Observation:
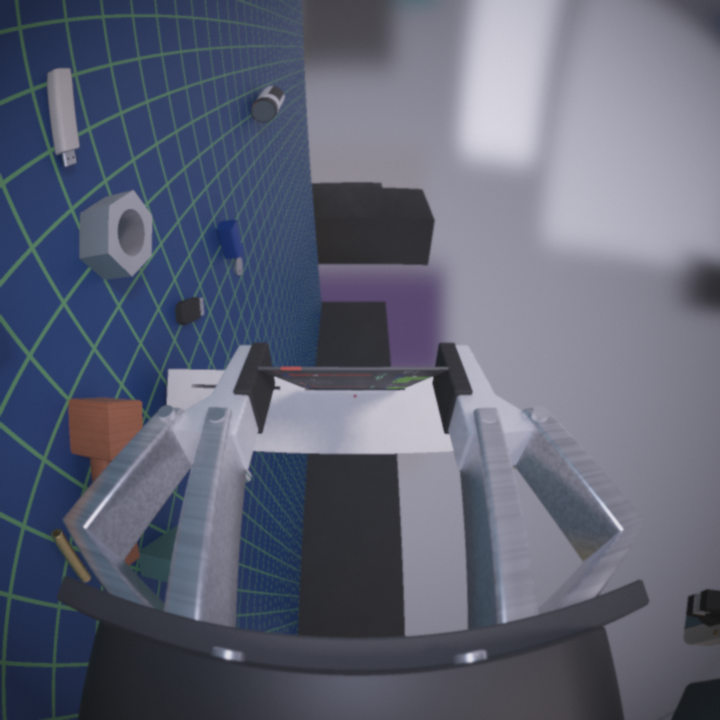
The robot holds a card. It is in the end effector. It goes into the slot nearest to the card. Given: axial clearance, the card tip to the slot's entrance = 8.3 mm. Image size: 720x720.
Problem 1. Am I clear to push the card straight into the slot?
Yes. It's lined up and straight, so guide it straight in.

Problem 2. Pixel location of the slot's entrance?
(355, 388)

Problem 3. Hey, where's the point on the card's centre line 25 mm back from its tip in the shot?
(354, 384)

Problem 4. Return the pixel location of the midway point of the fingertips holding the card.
(353, 364)

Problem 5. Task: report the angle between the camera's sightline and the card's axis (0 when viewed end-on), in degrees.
3.5

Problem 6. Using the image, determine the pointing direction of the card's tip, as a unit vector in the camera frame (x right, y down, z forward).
[0.00, 0.17, 0.99]

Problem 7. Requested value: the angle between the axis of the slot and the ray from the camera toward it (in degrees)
3.6

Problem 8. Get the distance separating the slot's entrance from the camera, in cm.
19.0 cm

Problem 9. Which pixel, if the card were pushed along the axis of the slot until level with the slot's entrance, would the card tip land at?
(354, 388)

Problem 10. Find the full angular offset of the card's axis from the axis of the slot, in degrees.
0.3
